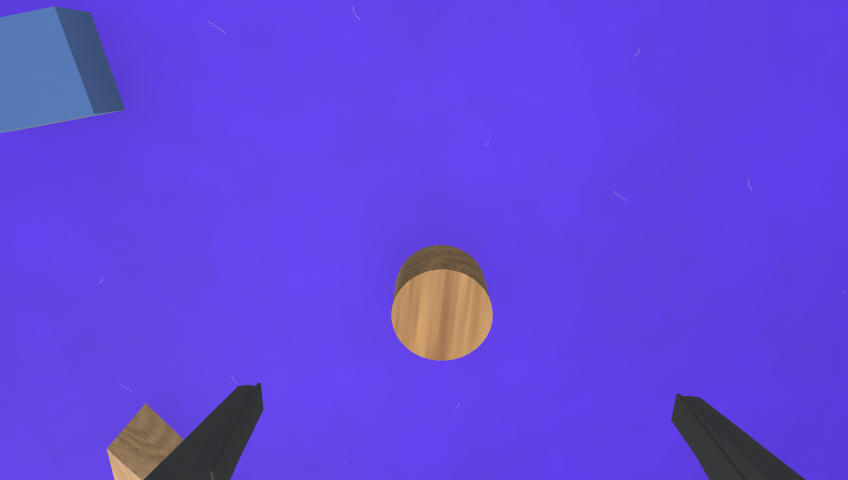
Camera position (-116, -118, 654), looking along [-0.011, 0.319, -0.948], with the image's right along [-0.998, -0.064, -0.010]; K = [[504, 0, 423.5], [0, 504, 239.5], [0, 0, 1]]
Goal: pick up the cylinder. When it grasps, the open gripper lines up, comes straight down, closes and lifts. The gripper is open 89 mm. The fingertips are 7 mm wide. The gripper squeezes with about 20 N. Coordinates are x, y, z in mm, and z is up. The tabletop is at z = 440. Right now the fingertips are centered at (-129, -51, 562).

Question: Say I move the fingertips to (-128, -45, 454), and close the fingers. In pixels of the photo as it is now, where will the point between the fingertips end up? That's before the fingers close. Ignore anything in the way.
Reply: (444, 255)

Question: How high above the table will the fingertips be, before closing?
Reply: 14 mm

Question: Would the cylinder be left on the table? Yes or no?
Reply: Yes

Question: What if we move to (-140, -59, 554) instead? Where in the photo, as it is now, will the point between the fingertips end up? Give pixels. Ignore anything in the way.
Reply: (516, 349)

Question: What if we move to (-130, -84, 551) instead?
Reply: (482, 239)

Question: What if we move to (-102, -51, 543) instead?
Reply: (353, 348)

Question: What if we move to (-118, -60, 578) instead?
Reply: (419, 408)
